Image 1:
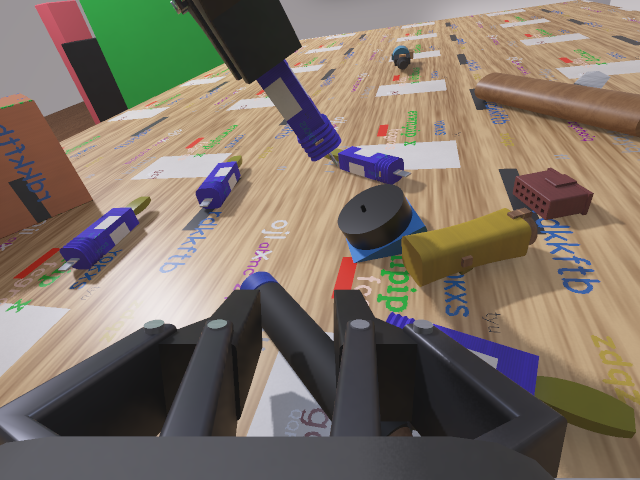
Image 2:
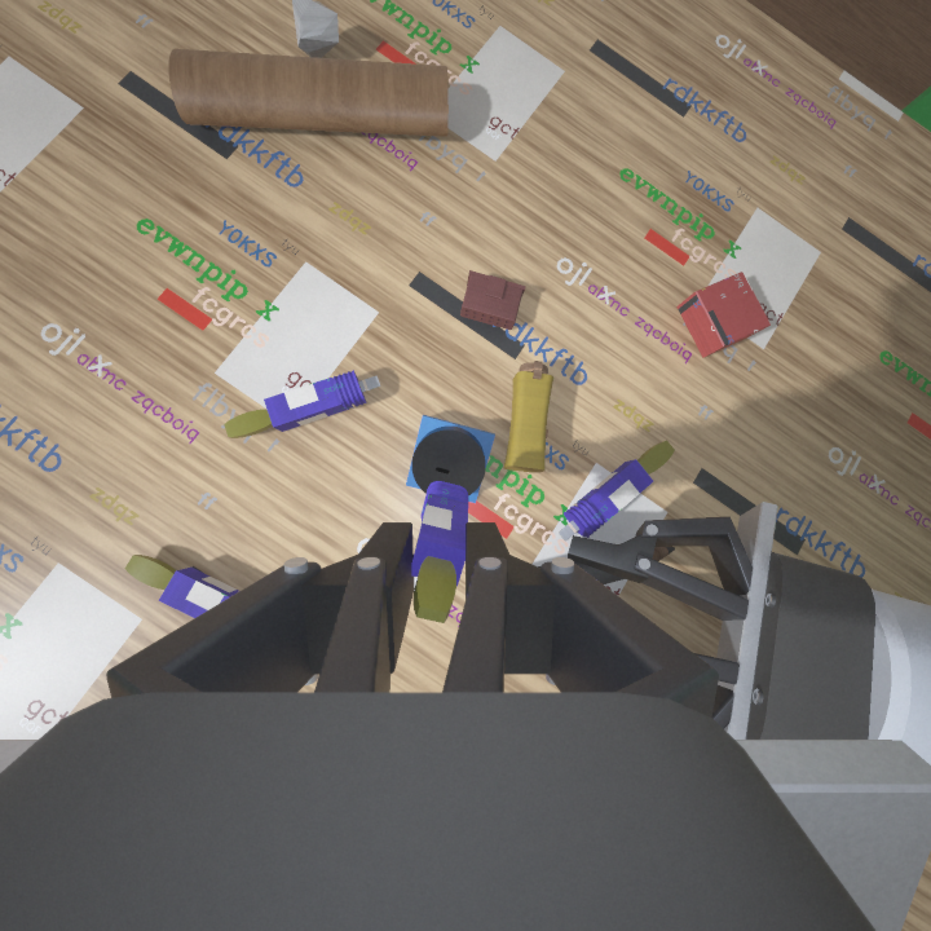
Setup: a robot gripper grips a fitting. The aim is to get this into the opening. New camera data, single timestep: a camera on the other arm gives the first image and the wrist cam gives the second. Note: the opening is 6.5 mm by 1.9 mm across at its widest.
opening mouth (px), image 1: (363, 208)
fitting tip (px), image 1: (336, 164)
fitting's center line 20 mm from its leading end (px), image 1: (310, 126)
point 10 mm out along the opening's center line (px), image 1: (354, 193)
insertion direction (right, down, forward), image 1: [0.50, 0.68, 0.54]
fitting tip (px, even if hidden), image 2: (447, 491)
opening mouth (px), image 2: (442, 470)
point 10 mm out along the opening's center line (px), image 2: (441, 476)
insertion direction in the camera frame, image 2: [0.01, -0.26, 0.97]
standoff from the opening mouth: 29 mm
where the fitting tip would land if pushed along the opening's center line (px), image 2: (450, 472)
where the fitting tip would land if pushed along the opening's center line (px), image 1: (365, 212)
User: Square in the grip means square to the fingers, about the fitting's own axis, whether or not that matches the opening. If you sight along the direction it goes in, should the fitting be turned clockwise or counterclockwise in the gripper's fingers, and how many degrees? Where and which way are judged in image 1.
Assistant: Counterclockwise, 15 degrees
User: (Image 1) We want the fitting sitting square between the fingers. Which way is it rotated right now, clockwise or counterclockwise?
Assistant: Right now it's rotated clockwise, by 15°.
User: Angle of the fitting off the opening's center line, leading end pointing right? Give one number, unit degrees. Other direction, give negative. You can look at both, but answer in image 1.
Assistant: 3
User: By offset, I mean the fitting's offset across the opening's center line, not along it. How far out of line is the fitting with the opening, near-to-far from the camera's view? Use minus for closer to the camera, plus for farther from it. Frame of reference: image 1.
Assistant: -4 mm
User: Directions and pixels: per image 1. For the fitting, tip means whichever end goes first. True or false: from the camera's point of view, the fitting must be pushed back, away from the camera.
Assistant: True
